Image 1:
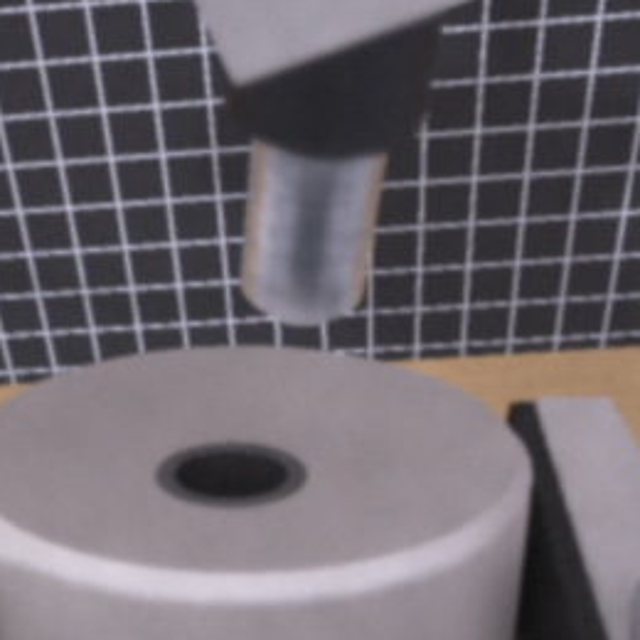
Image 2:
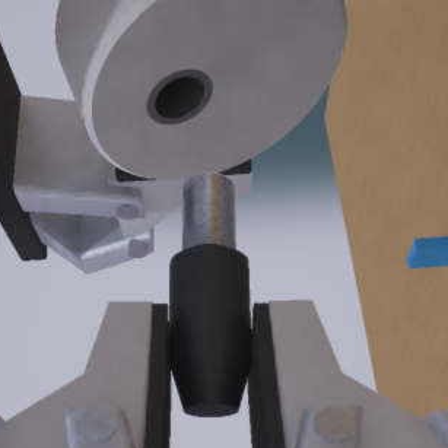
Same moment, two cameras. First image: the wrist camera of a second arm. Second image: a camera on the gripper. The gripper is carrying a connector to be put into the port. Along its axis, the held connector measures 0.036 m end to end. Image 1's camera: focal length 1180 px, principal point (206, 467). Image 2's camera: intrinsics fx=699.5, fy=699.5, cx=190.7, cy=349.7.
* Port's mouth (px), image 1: (231, 473)
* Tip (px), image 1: (299, 298)
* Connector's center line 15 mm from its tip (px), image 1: (326, 89)
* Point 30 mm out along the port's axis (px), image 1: (228, 28)
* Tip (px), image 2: (208, 181)
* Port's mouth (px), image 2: (179, 98)
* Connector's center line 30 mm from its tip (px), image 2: (210, 367)
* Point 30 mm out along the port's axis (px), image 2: (254, 253)
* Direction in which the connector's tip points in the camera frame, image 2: [0.00, -0.94, 0.33]
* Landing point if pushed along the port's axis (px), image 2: (178, 119)
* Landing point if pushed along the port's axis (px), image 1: (296, 476)
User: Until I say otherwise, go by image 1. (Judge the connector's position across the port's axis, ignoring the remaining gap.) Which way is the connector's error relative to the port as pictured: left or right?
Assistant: Right
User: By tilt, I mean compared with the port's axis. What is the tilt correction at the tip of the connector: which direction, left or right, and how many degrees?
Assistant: Right, 4°
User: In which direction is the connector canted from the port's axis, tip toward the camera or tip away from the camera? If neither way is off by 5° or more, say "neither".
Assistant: Away
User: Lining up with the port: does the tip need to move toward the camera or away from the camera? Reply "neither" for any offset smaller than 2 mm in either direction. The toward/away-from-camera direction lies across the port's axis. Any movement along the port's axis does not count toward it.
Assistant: neither
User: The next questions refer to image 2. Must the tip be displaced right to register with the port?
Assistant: Yes
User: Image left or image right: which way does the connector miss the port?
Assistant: Image left
